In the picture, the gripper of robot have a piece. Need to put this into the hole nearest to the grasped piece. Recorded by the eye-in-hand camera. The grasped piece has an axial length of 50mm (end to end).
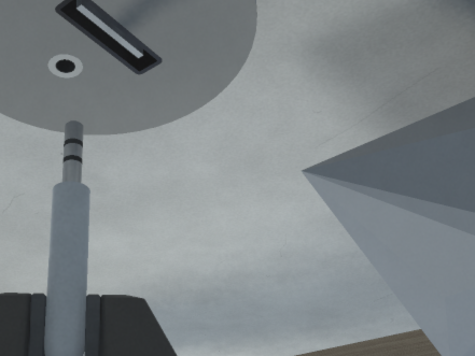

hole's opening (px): [65, 66]
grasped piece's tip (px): [74, 124]
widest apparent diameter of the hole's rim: 20 px
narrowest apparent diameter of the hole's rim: 14 px
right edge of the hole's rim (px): [75, 66]
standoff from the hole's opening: 13 mm
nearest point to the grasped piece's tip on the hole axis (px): [62, 124]
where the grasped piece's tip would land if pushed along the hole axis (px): [76, 65]

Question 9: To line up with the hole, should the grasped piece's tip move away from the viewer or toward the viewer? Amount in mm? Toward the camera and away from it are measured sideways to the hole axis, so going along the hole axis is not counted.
0 mm

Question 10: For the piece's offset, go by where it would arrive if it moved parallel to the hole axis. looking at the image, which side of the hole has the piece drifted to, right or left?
right

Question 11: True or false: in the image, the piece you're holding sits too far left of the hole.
False

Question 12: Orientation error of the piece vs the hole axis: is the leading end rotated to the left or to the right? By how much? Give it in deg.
0°
